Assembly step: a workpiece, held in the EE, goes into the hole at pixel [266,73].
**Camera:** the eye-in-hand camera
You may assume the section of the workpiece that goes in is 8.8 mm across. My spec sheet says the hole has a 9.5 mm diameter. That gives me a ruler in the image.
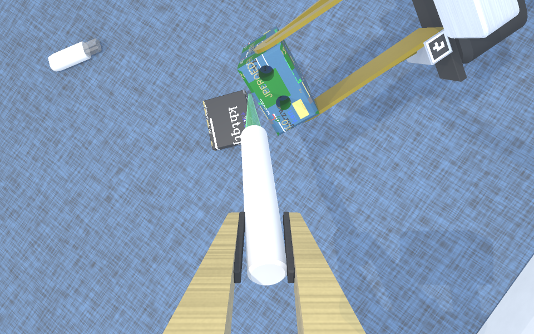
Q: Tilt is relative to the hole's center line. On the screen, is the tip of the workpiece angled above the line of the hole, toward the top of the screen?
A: Yes
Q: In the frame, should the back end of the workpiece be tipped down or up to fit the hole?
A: up
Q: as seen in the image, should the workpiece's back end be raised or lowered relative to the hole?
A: it should be raised.
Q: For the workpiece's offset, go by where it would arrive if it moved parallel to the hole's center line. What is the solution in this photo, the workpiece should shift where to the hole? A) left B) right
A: B
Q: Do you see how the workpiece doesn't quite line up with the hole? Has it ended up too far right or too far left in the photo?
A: It's ended up too far left.
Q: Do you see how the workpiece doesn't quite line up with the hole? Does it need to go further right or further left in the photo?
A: It needs to go further right.
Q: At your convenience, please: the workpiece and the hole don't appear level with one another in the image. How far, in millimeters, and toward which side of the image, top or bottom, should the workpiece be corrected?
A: Toward the top, 9.5 mm
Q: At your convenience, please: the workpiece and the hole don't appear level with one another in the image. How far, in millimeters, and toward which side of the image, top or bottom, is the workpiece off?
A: Toward the bottom, 9.5 mm
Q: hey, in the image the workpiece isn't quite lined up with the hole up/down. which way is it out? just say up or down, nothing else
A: down
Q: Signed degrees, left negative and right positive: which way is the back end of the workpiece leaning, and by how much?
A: +4°
